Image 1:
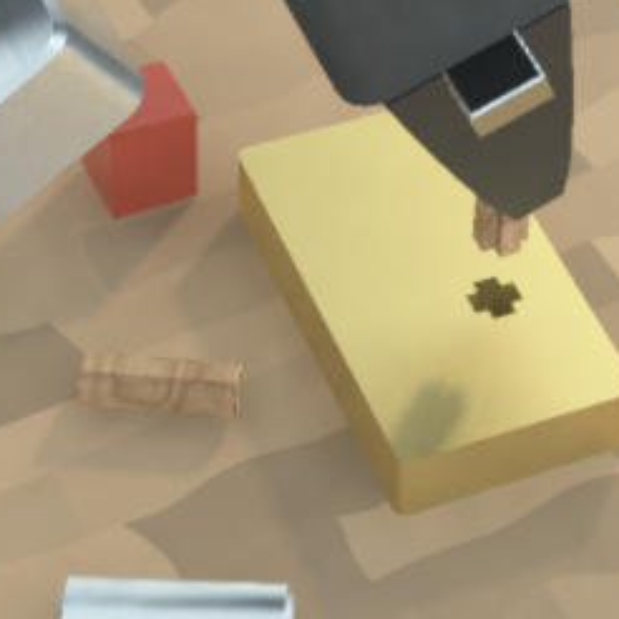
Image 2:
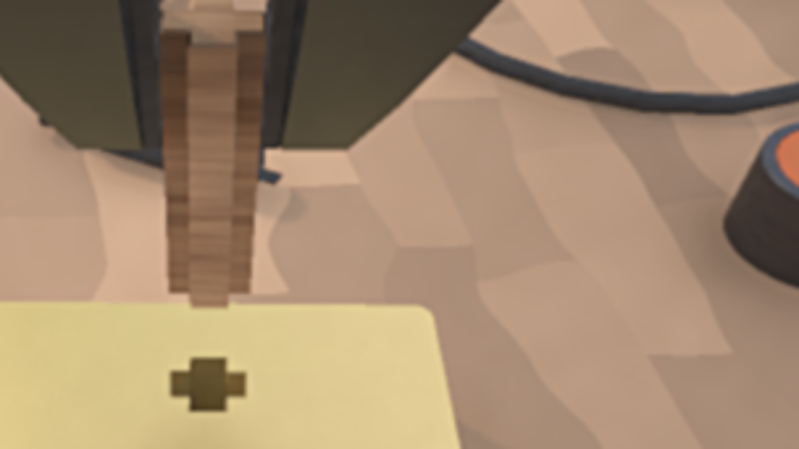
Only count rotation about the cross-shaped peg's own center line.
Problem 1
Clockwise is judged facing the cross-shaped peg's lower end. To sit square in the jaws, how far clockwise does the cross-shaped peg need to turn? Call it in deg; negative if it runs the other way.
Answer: 0.0
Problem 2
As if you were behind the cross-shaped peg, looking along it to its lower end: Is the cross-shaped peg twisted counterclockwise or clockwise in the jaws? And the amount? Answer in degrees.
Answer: 0.0 deg
